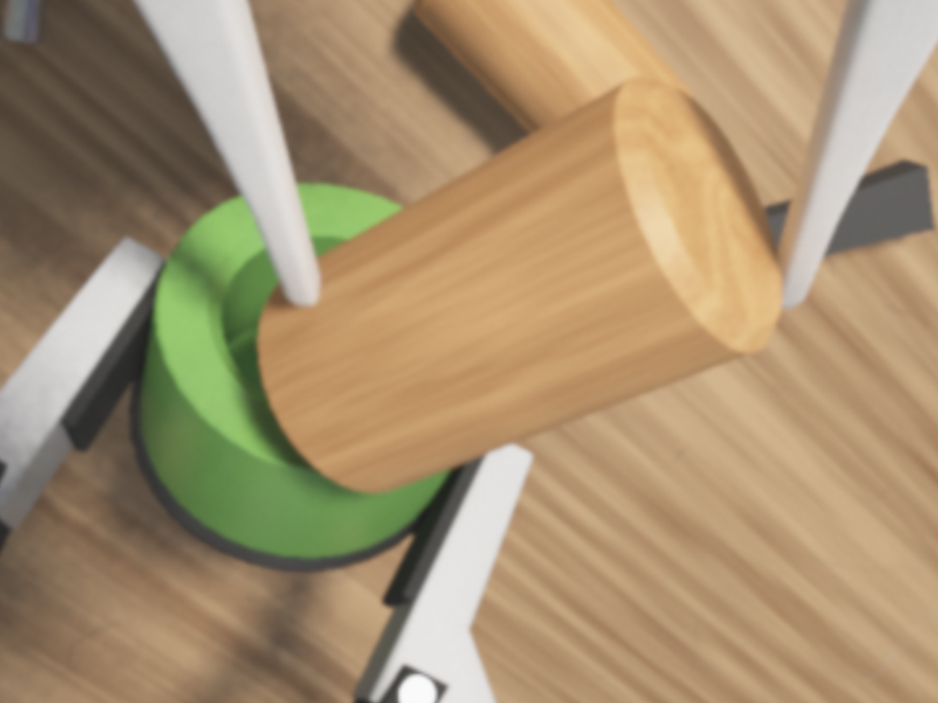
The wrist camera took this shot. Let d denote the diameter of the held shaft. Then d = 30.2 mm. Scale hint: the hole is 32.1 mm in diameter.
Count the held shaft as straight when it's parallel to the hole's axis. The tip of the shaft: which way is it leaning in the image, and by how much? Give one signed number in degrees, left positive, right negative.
30°
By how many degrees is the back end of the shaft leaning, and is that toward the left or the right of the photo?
30°, toward the right.
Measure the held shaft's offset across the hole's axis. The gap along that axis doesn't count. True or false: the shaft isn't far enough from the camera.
True
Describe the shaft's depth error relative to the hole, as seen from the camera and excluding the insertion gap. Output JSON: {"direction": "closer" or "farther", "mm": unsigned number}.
{"direction": "closer", "mm": 15}
